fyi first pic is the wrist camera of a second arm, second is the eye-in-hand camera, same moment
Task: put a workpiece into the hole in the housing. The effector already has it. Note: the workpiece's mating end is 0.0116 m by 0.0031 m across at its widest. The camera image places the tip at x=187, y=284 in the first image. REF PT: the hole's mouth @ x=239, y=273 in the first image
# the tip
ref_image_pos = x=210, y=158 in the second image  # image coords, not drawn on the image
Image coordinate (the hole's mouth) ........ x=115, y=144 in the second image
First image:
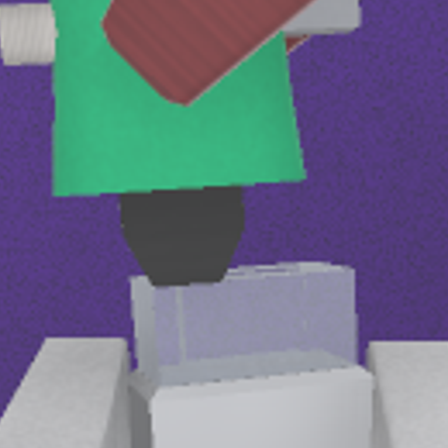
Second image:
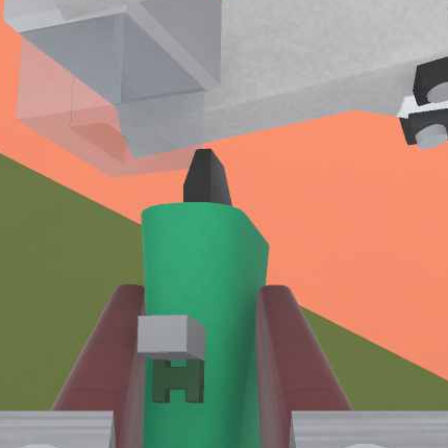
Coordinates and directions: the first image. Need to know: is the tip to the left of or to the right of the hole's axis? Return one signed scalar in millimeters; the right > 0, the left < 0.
-5
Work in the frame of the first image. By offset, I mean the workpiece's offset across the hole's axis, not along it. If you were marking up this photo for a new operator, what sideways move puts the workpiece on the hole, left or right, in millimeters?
Right, 5 mm
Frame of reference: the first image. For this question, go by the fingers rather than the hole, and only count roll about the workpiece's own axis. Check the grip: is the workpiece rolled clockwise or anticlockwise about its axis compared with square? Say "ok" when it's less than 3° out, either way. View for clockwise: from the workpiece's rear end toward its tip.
anticlockwise
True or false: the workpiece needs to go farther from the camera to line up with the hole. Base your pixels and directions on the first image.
True
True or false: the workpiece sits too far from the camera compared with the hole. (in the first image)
False
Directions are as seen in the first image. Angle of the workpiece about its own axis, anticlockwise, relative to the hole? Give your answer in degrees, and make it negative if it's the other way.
-9
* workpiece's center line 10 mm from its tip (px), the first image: x=179, y=176
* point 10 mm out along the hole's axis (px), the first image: x=233, y=173
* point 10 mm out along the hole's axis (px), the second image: x=111, y=229
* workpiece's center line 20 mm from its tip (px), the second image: x=207, y=325
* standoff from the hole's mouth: 0 mm
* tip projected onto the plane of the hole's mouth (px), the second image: x=210, y=157
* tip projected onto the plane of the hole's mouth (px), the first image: x=187, y=286
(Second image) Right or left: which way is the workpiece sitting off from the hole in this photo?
right
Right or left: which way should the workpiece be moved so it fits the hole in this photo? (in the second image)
left
